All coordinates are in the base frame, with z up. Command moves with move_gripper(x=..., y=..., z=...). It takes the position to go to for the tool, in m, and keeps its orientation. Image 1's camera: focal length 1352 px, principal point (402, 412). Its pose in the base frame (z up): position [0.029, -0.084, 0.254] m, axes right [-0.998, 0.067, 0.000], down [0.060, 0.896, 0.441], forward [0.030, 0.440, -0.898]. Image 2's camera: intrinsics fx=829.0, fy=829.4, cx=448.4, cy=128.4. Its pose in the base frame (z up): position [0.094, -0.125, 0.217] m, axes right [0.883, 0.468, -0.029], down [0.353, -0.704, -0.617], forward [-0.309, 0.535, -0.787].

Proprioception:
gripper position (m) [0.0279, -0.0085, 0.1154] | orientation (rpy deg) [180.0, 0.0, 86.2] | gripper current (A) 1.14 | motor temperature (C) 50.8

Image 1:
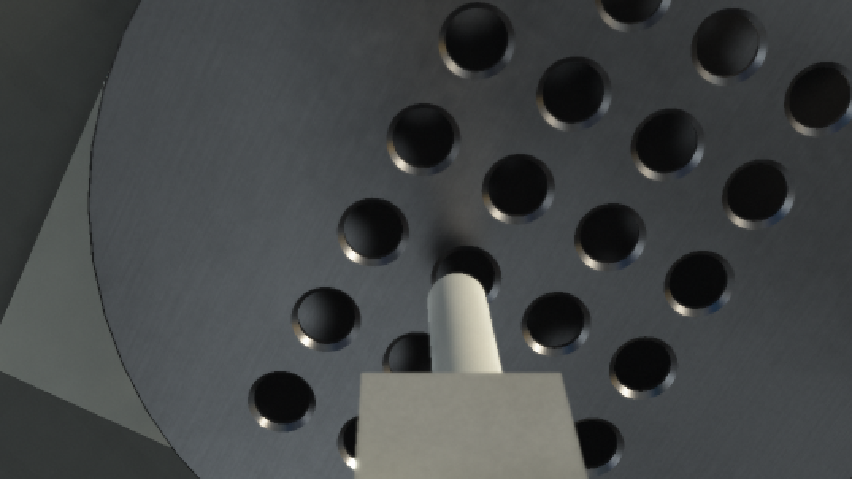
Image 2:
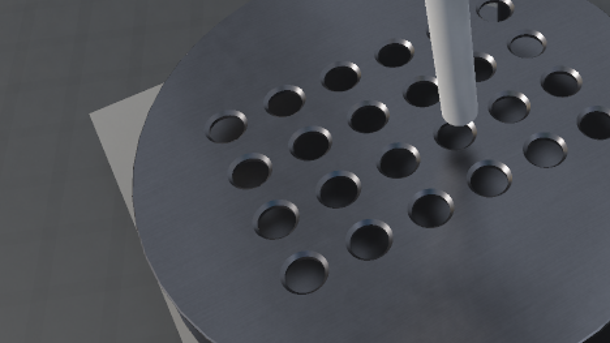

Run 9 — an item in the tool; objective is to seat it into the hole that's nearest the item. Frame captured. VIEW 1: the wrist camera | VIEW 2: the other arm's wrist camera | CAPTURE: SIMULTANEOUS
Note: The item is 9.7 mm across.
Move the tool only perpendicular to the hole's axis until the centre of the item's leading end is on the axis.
move_gripper(x=0.0259, y=-0.0083, z=0.1154)
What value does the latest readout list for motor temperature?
50.8 C
